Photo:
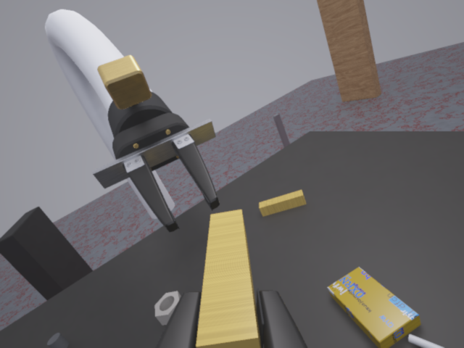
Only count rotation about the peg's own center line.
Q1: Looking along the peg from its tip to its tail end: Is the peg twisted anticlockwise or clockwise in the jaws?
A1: Clockwise
